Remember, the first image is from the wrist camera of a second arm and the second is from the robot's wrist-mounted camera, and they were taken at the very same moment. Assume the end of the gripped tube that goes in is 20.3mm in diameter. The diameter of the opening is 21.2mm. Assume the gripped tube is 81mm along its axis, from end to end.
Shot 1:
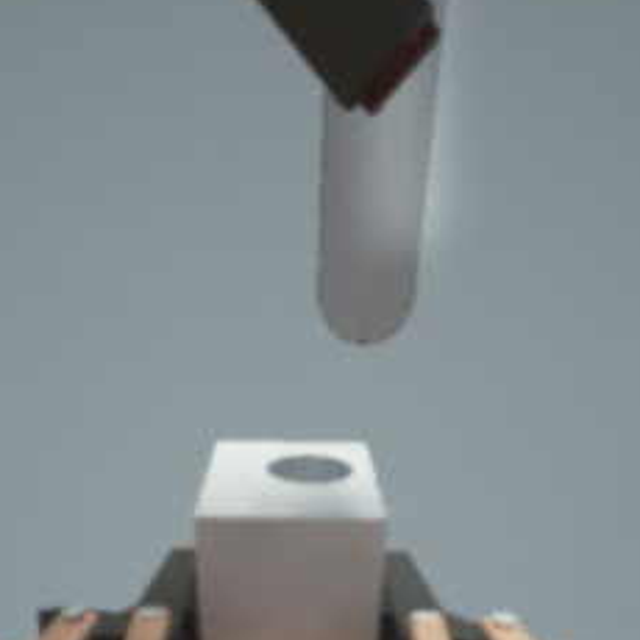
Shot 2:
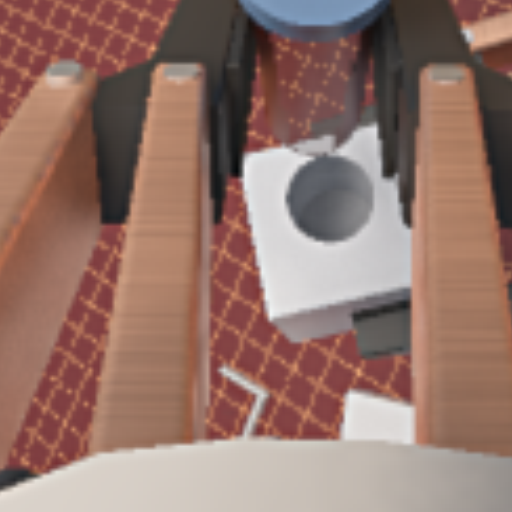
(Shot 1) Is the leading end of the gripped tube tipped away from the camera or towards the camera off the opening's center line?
Away
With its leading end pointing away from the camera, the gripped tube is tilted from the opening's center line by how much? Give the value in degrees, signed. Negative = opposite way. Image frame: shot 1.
4
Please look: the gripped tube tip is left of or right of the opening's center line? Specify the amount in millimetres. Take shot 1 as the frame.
Right, 11 mm
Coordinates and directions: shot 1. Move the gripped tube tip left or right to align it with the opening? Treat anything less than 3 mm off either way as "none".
Left
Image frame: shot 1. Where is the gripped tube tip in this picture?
[362, 342]
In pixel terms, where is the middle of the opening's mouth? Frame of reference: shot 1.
[309, 468]
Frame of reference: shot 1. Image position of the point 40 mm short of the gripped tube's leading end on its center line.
[378, 117]
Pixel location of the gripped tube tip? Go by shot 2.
[313, 120]
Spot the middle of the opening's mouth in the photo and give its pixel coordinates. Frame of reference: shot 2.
[330, 198]
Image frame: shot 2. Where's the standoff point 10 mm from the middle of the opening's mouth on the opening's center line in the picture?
[327, 188]
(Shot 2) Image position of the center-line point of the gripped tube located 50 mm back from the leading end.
[314, 30]
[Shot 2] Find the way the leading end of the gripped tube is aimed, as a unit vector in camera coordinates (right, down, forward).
[0.00, 0.37, 0.93]
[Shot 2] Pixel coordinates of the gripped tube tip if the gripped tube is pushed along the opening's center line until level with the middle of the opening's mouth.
[321, 155]
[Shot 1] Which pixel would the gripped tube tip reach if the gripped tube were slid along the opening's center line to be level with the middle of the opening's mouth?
[354, 469]
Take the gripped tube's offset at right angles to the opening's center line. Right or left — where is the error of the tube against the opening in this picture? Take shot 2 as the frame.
Left
